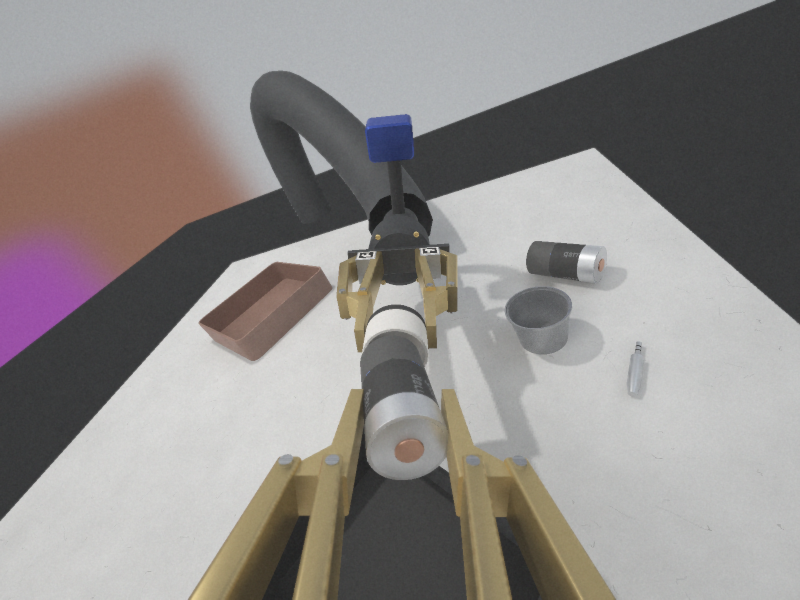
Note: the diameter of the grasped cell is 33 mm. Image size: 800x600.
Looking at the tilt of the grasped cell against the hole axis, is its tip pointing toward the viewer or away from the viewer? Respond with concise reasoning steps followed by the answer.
Tip at x=390, y=361
50 mm back along its center line: x=404, y=428
If it were straight, that would be at x=385, y=439
The difference has a component of 9.6 px toward the viewer
At about 1.66 px/mm, that's 9.6 / 1.66 = 5.8 mm
Its rear end leans asin(5.8 / 50) = 7° that way, so its tip points away from the viewer
Answer: away
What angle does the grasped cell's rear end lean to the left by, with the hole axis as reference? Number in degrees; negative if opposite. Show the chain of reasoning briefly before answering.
Tip at x=390, y=361
50 mm back along its center line: x=404, y=428
If it were straight, that would be at x=385, y=439
The difference has a component of 18.1 px to the right
At about 2.4 px/mm, that's 18.1 / 2.4 = 7.5 mm
Its rear end leans asin(7.5 / 50) = 9° that way, so its tip points to the left
Answer: -9
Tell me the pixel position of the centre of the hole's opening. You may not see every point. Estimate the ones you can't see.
x=395, y=356
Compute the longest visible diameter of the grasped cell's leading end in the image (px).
60 px
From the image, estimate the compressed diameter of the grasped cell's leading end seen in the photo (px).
51 px
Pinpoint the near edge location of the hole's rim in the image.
x=396, y=331
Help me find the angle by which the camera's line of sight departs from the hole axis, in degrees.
38 degrees
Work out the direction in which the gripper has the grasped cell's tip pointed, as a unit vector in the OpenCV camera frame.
[-0.15, -0.37, 0.92]
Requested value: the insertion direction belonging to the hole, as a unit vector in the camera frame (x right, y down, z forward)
[0.01, -0.47, 0.88]
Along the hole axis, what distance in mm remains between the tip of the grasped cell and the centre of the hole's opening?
5.1 mm
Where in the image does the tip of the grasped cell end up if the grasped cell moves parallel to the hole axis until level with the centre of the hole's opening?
x=390, y=356
